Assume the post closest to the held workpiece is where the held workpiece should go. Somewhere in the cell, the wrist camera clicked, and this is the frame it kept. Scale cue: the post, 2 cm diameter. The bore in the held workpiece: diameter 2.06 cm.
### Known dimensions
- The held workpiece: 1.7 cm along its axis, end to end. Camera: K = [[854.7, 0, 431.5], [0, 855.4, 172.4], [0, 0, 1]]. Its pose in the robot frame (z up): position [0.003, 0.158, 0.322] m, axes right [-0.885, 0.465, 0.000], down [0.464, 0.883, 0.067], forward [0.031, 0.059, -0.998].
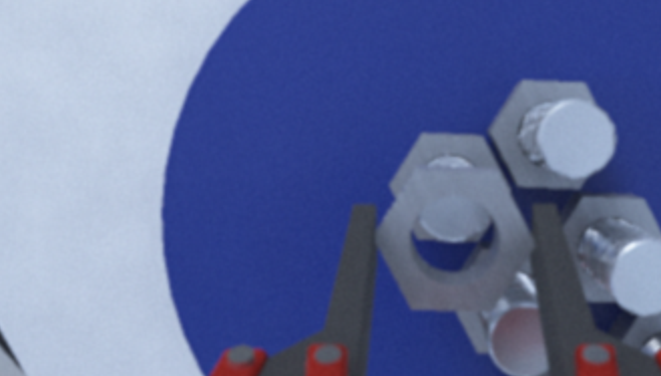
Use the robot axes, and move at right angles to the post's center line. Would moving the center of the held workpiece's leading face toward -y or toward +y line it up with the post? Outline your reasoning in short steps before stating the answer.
Move to the right ≈ 0.3 mm, along [-0.89, 0.46, 0.00]
Move toward the bottom of the picture ≈ -6.5 mm, along [0.46, 0.89, 0.00]
y: 0.3 × 0.46 + -6.5 × 0.89 = -5.6 mm
Answer: -y
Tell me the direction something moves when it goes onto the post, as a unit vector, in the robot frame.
[0.00, 0.00, -1.00]
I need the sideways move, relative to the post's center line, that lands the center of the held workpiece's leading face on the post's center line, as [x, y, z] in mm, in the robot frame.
[-3.3, -5.6, 0.0]
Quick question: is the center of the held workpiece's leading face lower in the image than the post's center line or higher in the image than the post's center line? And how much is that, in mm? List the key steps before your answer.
Leading end at (452, 231), post at (453, 203)
Gap along the axis ≈ 4.0 mm
Pushed straight on, it lands at (452, 229)
Its miss has a component of 25.6 px toward the bottom of the picture
Scale that way ≈ 3.95 px/mm
Offset = 25.6 / 3.95 = 6.5 mm
Answer: lower, 6.5 mm
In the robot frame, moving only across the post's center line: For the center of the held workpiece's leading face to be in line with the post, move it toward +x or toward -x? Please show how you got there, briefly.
Move to the right ≈ 0.3 mm, along [-0.89, 0.46, 0.00]
Move toward the bottom of the picture ≈ -6.5 mm, along [0.46, 0.89, 0.00]
x: 0.3 × -0.89 + -6.5 × 0.46 = -3.3 mm
Answer: -x
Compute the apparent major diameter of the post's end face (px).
72 px
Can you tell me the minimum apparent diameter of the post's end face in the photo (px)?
71 px
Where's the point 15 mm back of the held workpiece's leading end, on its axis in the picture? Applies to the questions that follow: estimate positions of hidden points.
(454, 239)
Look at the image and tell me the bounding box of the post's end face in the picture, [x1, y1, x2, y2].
[418, 167, 489, 238]
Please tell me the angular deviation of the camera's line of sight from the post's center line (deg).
6°
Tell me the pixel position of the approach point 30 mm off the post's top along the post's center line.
(457, 217)
